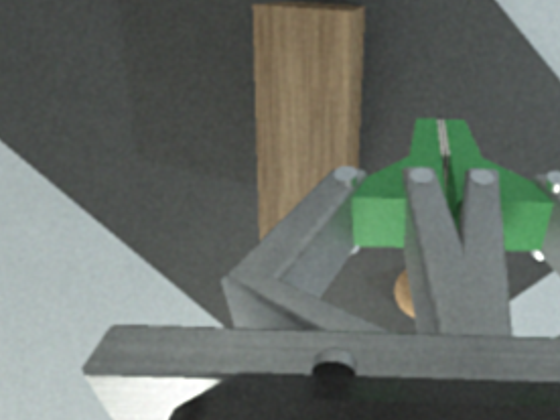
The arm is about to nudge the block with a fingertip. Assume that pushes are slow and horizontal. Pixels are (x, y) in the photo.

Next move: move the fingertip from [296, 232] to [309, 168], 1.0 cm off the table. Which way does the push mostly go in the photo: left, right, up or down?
up

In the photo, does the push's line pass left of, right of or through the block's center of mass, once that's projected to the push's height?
Through it

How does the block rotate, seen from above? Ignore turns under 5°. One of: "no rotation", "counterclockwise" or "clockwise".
no rotation
